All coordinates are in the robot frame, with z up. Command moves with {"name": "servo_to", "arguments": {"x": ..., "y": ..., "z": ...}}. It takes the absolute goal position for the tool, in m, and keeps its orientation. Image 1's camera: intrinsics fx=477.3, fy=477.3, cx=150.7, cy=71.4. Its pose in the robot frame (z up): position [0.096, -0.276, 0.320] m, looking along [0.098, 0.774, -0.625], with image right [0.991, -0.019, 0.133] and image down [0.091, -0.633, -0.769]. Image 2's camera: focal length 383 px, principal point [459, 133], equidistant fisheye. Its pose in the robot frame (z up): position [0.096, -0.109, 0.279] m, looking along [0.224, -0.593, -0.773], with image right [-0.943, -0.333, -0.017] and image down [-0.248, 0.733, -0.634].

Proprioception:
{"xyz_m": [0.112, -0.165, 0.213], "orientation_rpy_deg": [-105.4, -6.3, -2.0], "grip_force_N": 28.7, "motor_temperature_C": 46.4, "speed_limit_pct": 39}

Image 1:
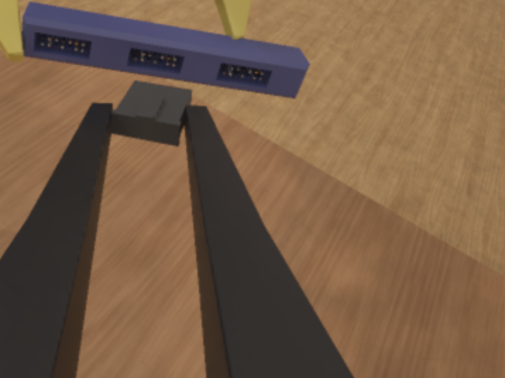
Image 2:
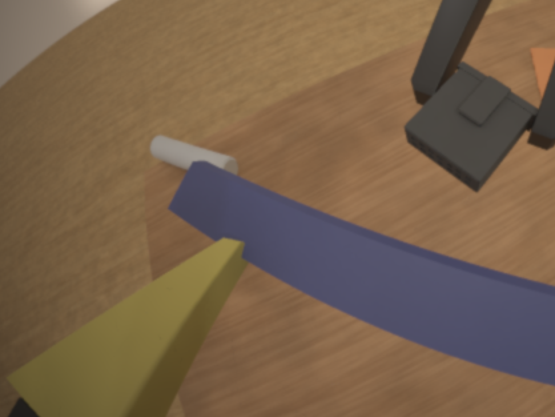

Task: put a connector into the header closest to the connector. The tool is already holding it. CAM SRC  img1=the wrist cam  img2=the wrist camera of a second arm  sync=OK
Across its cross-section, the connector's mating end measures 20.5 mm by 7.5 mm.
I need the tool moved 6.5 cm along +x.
{"name": "servo_to", "arguments": {"x": 0.177, "y": -0.165, "z": 0.213}}
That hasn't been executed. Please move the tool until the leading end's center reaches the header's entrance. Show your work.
Now at [0.112, -0.165, 0.213]
Move by [-0.002, 0.021, -0.002]
x: 0.112 - 0.002 = 0.110
y: -0.165 + 0.021 = -0.144
z: 0.213 - 0.002 = 0.211
Answer: {"name": "servo_to", "arguments": {"x": 0.110, "y": -0.144, "z": 0.211}}
